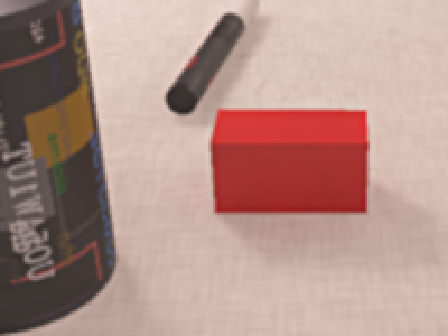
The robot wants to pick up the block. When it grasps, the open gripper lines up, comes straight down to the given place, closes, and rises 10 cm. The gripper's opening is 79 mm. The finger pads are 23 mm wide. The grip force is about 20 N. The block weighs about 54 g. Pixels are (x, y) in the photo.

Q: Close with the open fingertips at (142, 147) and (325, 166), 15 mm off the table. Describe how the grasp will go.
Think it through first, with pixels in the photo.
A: Way in: a finger hits the block at (333, 117).
Answer: A finger hits the block on the way in.
